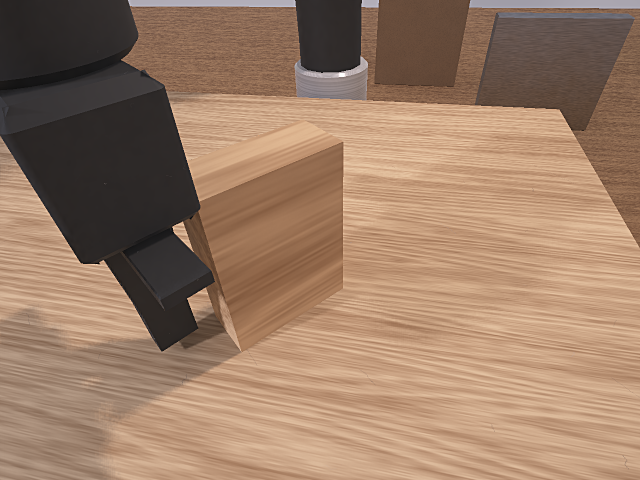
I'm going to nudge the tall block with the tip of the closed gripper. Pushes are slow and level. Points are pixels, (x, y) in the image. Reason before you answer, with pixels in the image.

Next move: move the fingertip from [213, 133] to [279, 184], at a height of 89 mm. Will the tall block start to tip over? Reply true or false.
Center of mass: [271, 240]
The push is 89 mm up, and the edge of the base is 15 mm past the center of mass.
Tipping takes table friction over about 0.2, and most tables have more.
Answer: true
